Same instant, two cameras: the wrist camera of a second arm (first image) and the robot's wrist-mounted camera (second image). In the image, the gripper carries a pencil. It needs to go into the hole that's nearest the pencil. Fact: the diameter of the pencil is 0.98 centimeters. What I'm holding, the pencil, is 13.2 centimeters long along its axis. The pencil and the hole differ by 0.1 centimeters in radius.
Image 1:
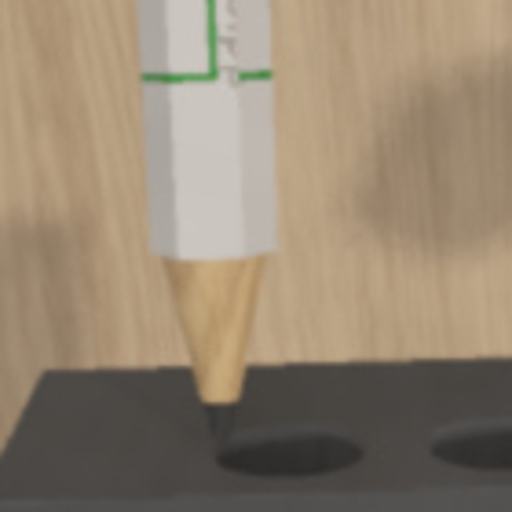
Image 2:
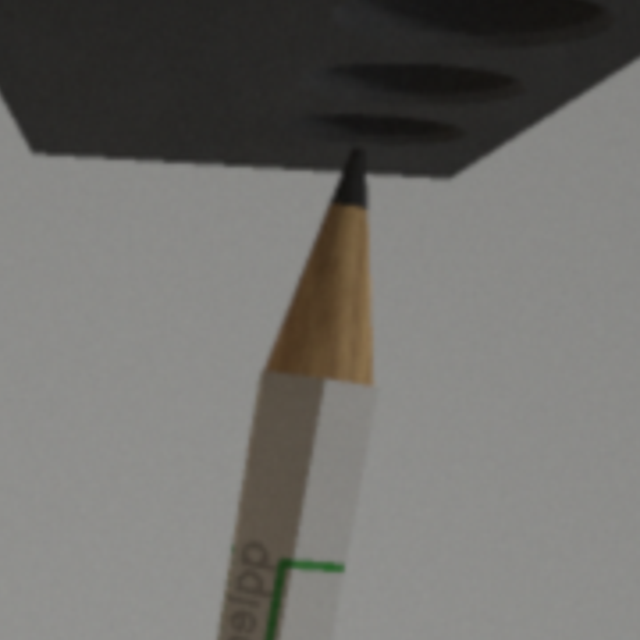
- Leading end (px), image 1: [222, 445]
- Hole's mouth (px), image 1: [289, 449]
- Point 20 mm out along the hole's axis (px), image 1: [280, 202]
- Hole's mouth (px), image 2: [370, 130]
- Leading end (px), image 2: [358, 148]
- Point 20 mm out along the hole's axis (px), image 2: [338, 437]
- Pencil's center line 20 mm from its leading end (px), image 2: [308, 438]
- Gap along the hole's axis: 0.0005 m
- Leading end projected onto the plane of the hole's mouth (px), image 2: [359, 141]
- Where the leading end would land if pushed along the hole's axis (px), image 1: [222, 451]
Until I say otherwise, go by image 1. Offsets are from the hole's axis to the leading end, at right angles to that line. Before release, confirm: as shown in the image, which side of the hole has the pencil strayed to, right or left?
Left
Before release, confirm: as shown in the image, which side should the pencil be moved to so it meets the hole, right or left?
Right
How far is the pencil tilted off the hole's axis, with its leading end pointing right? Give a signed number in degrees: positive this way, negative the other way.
0
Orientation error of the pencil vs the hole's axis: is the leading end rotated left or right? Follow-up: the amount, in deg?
0 degrees
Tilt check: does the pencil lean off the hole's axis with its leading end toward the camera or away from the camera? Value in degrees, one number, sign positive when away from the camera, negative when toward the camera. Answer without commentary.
-5
